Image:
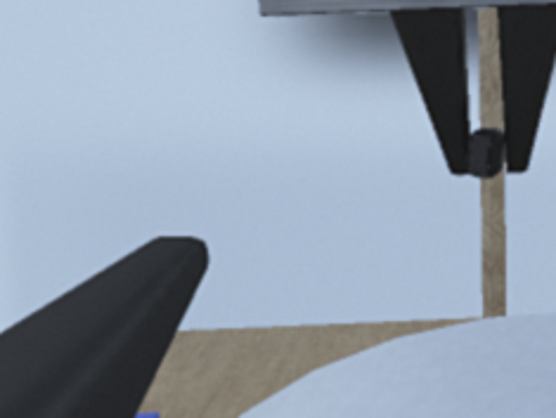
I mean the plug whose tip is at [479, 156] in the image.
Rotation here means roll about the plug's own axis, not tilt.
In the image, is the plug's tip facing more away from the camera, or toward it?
Toward
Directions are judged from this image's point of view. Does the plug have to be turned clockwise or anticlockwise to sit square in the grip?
Anticlockwise
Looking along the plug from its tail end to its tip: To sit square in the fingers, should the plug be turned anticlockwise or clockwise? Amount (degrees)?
8° clockwise
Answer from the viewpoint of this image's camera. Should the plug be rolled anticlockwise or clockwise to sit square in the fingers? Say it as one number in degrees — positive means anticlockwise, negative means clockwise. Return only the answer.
8
